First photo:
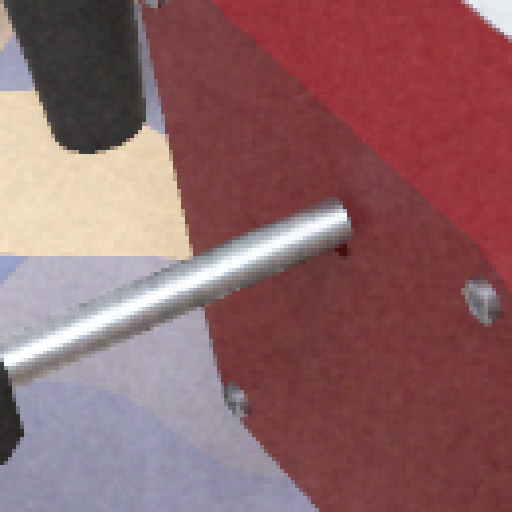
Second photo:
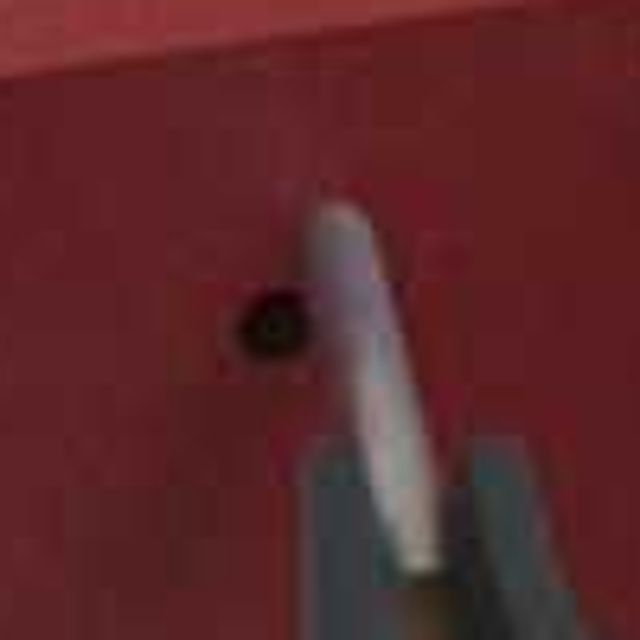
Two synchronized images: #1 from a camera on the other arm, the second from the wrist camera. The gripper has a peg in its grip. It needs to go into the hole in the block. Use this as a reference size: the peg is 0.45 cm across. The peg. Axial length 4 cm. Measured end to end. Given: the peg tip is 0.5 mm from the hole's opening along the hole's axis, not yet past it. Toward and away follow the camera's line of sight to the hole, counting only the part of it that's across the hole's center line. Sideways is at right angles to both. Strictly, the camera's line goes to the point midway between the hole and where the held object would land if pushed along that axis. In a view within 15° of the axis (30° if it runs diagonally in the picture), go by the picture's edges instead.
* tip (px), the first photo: [343, 218]
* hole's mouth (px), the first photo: [333, 235]
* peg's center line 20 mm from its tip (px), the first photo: [134, 309]
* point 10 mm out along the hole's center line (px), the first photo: [241, 287]
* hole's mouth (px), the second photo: [275, 326]
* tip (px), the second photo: [333, 240]
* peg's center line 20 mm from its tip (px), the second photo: [373, 406]
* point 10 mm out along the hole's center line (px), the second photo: [323, 397]
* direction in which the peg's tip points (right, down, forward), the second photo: [-0.03, -0.40, 0.91]
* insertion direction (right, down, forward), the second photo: [-0.21, -0.34, 0.92]
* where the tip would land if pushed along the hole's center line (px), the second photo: [330, 237]
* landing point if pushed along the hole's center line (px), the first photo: [347, 215]
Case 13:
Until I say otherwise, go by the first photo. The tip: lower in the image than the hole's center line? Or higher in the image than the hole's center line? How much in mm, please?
1.0 mm higher
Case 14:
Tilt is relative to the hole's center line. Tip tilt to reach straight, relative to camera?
9° away from the camera.
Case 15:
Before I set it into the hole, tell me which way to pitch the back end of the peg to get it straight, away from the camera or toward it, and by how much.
Toward the camera by 9°
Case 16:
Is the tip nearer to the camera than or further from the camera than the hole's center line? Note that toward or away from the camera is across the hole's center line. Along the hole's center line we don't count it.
nearer
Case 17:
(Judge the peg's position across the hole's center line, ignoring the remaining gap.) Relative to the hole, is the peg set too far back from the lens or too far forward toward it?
Too far forward toward the lens, 6.1 mm.
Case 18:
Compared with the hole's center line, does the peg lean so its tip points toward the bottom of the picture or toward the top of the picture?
down
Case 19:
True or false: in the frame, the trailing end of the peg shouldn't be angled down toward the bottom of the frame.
False
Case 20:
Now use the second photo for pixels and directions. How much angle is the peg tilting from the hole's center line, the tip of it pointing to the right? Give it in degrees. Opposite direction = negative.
10
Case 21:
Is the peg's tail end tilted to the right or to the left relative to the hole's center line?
left
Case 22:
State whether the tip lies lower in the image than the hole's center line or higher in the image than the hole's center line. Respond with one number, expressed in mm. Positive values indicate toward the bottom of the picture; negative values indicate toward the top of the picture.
-5.3
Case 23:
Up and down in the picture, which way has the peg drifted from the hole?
Up
